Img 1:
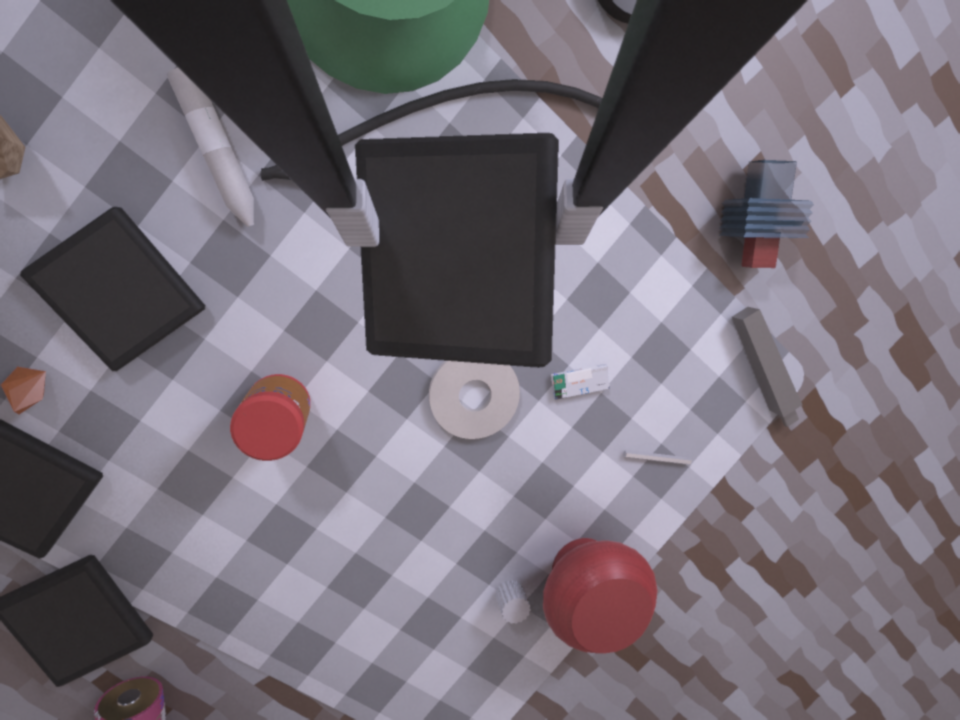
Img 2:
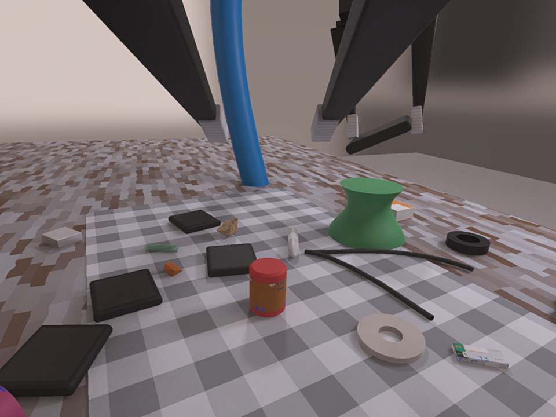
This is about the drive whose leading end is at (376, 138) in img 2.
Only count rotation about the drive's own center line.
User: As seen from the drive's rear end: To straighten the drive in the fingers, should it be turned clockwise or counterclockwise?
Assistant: Counterclockwise
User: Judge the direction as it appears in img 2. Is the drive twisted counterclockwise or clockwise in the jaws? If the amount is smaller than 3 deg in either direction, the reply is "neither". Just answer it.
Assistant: Counterclockwise
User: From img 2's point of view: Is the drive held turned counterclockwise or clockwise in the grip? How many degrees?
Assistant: 18 deg counterclockwise
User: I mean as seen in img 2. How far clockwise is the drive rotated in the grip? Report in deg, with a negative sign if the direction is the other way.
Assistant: -18
